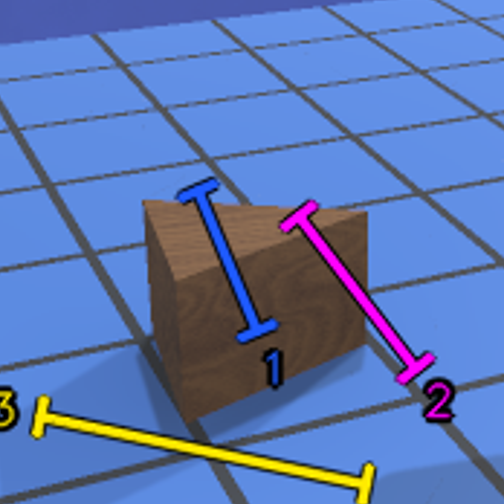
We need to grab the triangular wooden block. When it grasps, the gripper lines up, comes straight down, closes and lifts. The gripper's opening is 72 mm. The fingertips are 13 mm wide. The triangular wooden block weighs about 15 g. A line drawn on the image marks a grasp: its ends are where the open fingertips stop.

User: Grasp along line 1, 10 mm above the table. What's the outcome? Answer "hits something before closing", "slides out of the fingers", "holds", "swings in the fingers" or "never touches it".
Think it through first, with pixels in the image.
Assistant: Open fingertips: [198, 190] and [257, 331]
Way in: a finger hits the triangular wooden block at [229, 245].
Answer: hits something before closing
